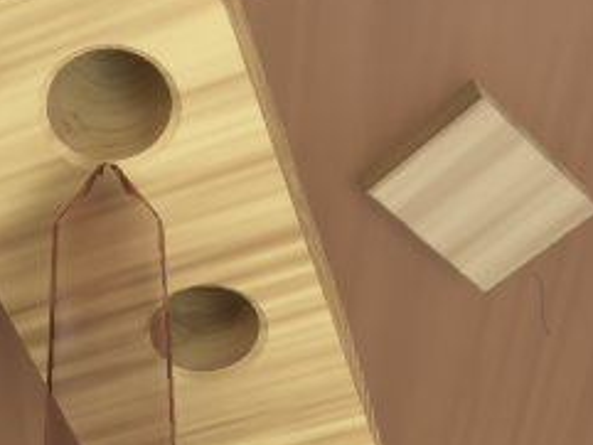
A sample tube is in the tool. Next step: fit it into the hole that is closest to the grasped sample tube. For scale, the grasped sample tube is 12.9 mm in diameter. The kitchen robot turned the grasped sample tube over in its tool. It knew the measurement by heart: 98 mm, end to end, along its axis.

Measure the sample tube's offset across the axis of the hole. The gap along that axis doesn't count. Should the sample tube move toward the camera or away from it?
toward
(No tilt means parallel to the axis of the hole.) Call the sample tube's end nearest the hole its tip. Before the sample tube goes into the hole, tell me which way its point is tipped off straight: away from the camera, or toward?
Toward
